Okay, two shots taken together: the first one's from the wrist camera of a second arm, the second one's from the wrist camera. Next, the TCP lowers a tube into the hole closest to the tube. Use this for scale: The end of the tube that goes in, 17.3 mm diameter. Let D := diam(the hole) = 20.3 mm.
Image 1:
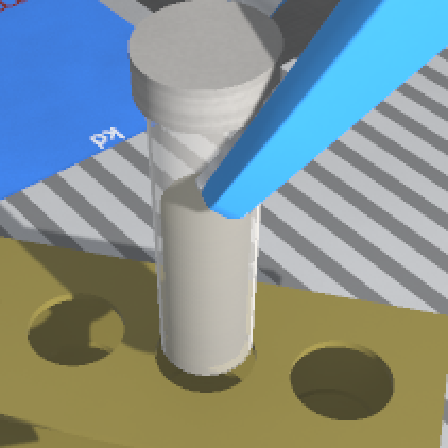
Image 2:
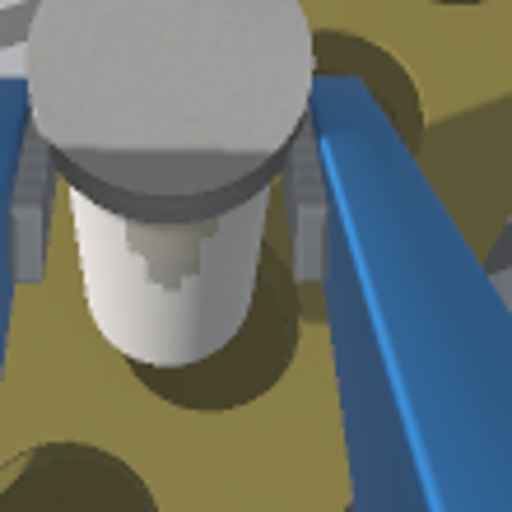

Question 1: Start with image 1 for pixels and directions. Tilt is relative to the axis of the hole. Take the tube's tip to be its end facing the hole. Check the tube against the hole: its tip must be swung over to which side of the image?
Left
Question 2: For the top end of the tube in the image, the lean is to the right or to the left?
left
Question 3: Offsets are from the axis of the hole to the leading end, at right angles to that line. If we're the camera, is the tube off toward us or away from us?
toward us
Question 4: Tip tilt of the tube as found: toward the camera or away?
As found, the tip is tilted 2° away from the camera.
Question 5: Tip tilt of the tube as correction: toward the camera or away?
As correction, the tip should be tilted 2° toward the camera.
